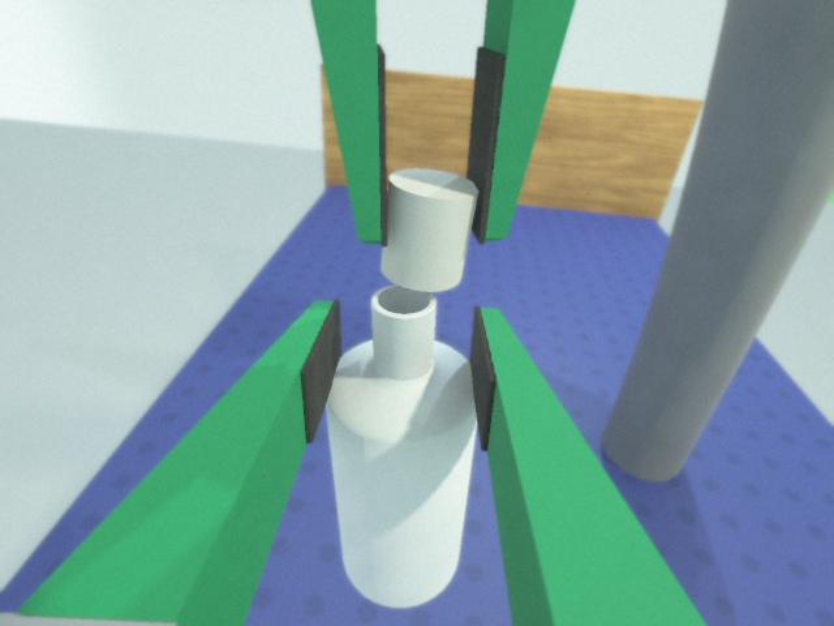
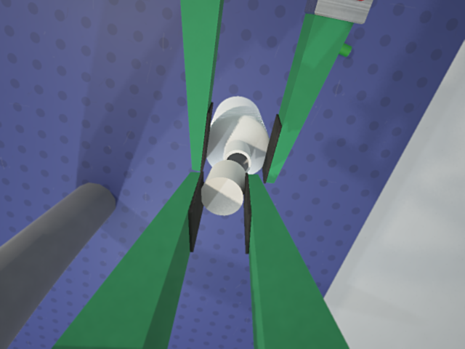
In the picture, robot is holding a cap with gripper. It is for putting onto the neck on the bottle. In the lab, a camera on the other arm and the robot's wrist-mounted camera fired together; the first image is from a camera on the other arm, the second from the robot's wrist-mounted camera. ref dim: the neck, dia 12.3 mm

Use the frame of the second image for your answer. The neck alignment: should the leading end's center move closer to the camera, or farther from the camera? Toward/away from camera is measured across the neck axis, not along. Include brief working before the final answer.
The second image: leading end at (228, 177), neck at (237, 163)
The first image: leading end at (421, 272), neck at (403, 299)
Let g be the gap along the axis, d the offset away from the second image's camera, and s the offset to the right in the second image
s ≈ -3.7 mm
In the second image it looks 5.7 mm out along the axis: 0.37 g + 0.93 d + 0.04 s = 5.7
In the first image it looks 5.4 mm out along the axis: 0.85 g + 0.53 d - 0.04 s = 5.4
Solving: g = 3.0 mm, d = 5.1 mm
Answer: Closer
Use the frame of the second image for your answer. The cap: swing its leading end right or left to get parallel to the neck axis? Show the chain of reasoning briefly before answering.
Leading end at (228, 177)
10 mm back along its center line: (224, 187)
If it were straight, that would be at (227, 187)
The difference has a component of 2.6 px left
At about 2.55 px/mm, that's 2.6 / 2.55 = 1.0 mm
Its rear end leans asin(1.0 / 10) = 6° that way, so its leading end points right
Answer: Left
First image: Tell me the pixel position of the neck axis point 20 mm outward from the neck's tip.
(405, 196)
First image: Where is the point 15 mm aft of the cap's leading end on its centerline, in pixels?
(432, 198)
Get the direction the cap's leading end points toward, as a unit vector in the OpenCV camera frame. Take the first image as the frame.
[-0.13, 0.83, 0.54]
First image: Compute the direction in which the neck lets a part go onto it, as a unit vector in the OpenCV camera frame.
[-0.03, 0.83, 0.55]
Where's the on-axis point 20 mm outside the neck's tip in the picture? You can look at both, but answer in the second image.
(237, 184)
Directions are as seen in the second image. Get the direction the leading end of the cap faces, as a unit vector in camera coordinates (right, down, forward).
[0.11, -0.40, 0.91]
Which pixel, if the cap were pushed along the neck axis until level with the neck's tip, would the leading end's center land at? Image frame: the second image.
(228, 174)
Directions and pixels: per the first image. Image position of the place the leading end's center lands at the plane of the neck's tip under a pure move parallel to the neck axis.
(420, 285)
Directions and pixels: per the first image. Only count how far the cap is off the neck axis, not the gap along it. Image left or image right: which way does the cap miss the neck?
Image right
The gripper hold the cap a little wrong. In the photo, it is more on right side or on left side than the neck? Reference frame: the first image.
Right side
